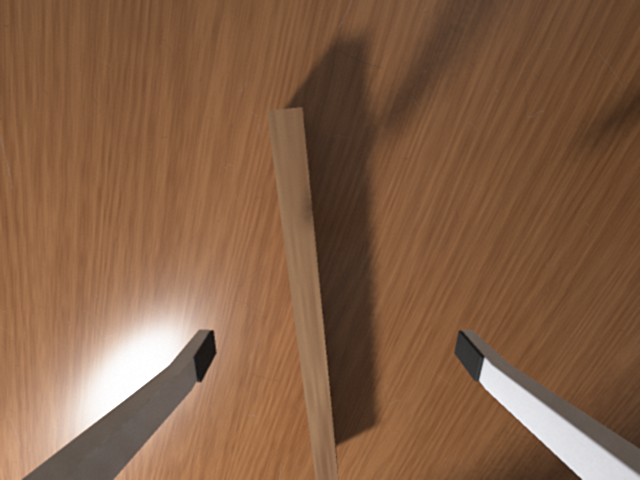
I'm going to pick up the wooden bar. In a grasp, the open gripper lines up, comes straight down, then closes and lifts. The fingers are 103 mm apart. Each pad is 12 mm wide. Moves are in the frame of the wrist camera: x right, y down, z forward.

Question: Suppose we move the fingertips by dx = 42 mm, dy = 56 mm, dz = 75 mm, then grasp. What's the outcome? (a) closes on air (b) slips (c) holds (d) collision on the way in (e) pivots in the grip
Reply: d

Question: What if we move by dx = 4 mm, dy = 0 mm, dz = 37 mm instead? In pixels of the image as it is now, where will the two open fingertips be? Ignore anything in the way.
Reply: (248, 315) and (428, 316)

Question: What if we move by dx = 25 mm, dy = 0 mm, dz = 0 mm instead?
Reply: (274, 341) and (513, 341)

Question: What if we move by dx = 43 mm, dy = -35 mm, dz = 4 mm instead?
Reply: (317, 259) and (546, 261)
